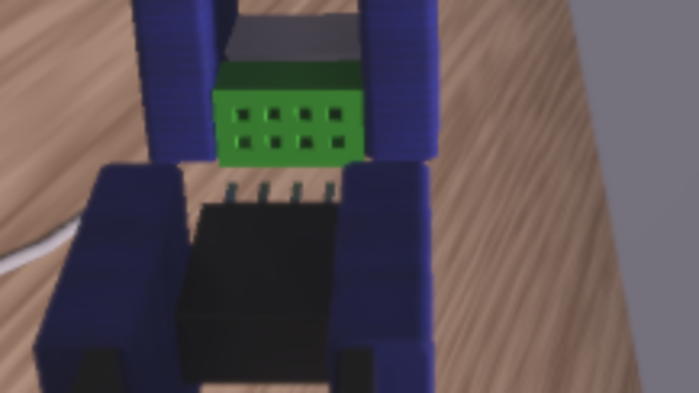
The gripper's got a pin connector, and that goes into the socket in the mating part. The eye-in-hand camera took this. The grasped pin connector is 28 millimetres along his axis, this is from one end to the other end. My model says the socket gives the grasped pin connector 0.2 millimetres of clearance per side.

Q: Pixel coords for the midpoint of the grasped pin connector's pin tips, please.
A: (282, 200)
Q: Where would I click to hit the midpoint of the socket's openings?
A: (289, 129)
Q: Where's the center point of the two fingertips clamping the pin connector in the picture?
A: (270, 274)
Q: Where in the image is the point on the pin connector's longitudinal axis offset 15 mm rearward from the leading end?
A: (271, 275)
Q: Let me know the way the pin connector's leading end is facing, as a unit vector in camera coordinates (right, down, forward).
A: [-0.01, -0.37, 0.93]
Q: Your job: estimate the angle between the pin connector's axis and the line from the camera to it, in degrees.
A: 30
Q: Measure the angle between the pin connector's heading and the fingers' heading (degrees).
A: 0
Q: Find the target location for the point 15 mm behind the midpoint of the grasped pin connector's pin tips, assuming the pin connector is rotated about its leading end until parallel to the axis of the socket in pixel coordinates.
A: (267, 275)
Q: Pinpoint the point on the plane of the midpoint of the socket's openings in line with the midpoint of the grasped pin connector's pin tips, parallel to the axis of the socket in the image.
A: (291, 157)
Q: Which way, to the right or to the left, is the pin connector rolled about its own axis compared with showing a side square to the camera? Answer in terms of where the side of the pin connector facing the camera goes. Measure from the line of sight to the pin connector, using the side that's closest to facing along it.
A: left
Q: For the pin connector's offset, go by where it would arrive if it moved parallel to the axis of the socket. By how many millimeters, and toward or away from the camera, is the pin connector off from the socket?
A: 3.4 mm away from the camera.
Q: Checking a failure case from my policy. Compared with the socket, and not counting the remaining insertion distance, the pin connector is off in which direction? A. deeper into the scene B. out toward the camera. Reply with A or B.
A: A
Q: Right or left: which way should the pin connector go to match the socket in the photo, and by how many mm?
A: Left, 0.9 mm
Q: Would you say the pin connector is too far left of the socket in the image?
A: No
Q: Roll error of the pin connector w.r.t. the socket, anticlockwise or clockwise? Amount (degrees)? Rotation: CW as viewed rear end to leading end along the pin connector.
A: 0 degrees
